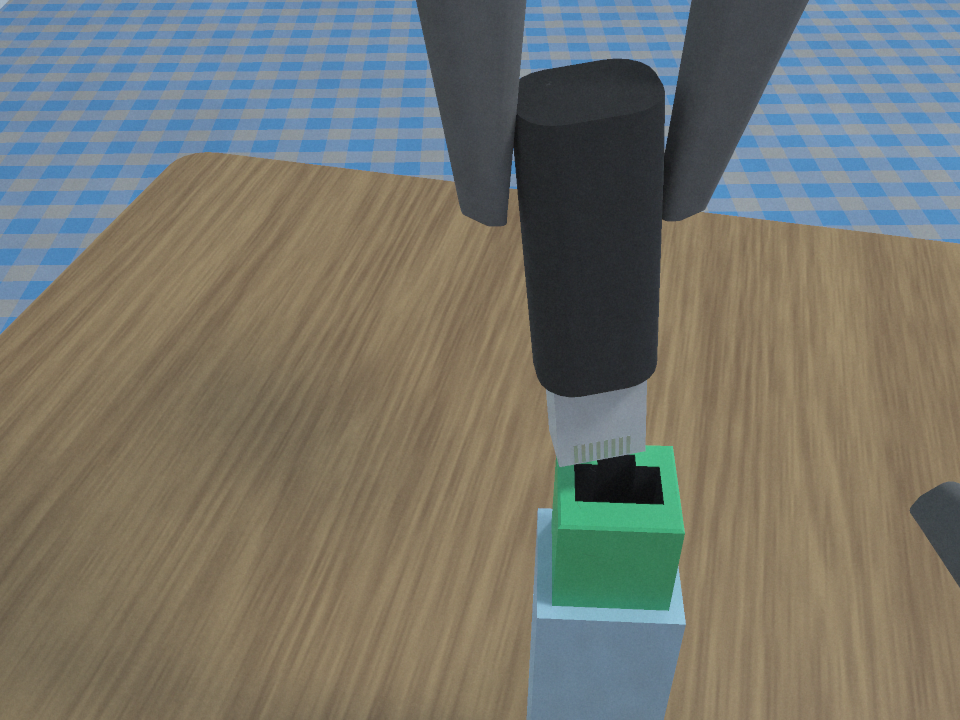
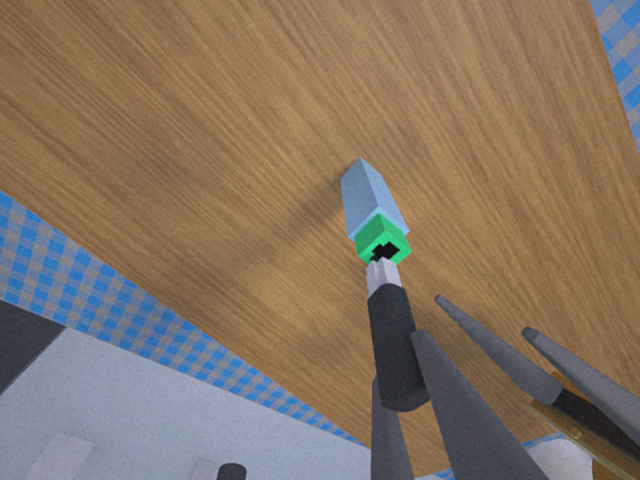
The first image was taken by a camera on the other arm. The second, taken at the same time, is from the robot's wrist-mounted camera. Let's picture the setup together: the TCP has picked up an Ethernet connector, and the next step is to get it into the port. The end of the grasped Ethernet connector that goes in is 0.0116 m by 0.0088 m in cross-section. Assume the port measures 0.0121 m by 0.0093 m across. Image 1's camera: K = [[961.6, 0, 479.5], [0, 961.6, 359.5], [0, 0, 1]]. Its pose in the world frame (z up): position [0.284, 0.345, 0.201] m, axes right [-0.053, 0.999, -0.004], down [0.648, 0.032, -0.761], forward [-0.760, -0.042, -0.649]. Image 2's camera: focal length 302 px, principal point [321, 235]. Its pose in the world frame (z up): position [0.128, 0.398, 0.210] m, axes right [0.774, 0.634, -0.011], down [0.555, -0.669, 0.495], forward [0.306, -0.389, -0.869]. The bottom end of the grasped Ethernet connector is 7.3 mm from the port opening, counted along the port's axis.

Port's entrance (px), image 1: [618, 483]
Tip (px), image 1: [596, 442]
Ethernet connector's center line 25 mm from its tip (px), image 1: [592, 301]
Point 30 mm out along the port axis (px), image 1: [640, 312]
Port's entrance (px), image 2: [384, 254]
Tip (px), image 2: [380, 269]
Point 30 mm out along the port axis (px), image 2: [399, 302]
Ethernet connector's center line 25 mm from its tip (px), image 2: [390, 318]
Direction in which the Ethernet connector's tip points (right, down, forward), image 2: [0.02, -0.59, 0.80]
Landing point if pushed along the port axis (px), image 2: [377, 258]
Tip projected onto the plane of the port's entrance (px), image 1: [592, 479]
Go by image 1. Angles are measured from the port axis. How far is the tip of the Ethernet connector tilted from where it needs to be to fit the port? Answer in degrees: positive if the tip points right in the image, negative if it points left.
+5°
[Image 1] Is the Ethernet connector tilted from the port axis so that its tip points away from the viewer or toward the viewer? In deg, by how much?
5° away
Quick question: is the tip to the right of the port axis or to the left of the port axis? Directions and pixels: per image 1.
Left
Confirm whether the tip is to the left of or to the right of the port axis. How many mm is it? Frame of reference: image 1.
3.6 mm left
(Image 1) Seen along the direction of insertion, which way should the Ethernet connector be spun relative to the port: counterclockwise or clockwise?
It should be spun clockwise.
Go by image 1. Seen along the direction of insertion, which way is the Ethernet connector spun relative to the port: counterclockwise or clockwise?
It's spun counterclockwise.
